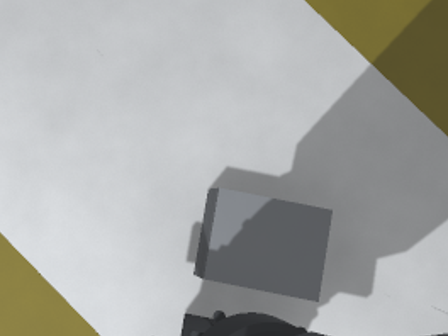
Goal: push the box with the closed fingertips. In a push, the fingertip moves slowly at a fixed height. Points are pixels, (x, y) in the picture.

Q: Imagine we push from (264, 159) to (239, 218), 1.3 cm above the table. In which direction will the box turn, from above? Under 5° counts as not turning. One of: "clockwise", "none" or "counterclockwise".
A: counterclockwise
